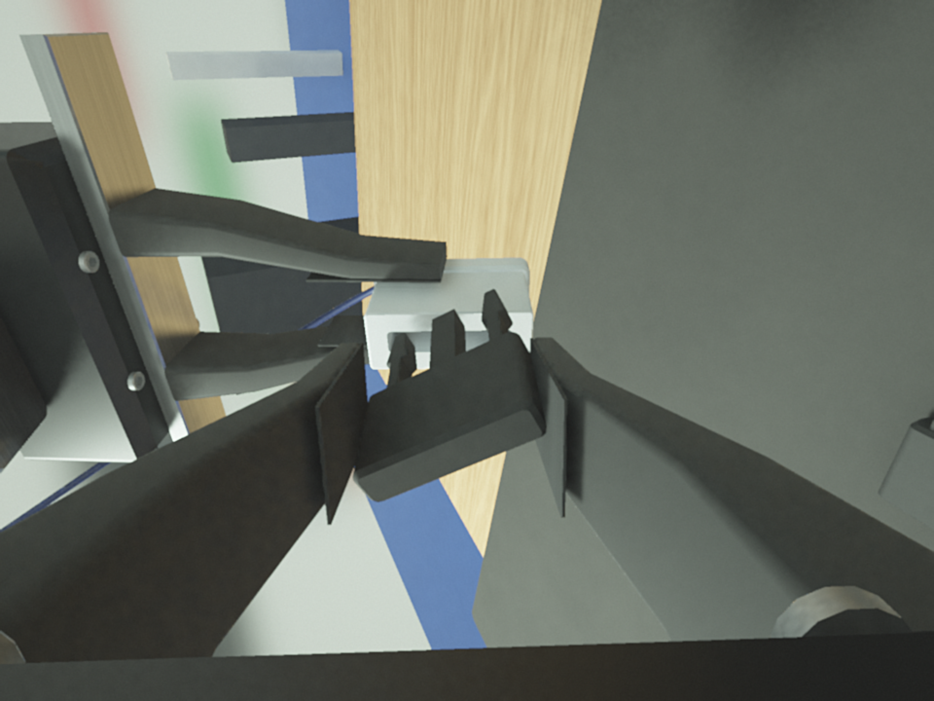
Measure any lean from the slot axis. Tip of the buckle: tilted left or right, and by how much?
Left by 2°
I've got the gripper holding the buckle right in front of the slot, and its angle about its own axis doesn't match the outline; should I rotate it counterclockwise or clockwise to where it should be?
Rotate it 27° clockwise.
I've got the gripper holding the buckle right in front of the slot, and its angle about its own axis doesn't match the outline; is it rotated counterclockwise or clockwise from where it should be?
It's rotated 27° counterclockwise from where it should be.
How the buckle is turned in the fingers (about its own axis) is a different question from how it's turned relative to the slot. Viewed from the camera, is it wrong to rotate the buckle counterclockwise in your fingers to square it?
Yes
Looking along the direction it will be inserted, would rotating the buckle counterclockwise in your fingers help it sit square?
No
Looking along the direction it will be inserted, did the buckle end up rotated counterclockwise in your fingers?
Yes
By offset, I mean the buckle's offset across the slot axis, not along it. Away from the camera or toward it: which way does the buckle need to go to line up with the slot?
away
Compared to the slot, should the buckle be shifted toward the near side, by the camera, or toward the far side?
Toward the far side, 5.9 mm.
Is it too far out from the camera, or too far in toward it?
Too far in toward the camera, 5.9 mm.
